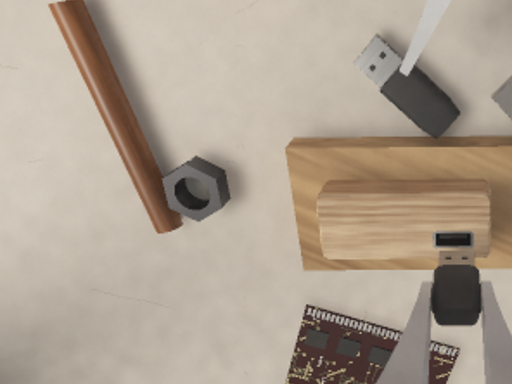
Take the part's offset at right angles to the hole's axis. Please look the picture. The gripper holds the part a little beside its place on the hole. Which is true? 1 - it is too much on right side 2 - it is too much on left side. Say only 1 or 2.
1
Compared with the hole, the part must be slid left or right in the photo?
Left
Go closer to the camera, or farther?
Closer.
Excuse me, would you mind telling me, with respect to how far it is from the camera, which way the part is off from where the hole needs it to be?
Too far from the camera
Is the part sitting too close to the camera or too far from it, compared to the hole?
Too far
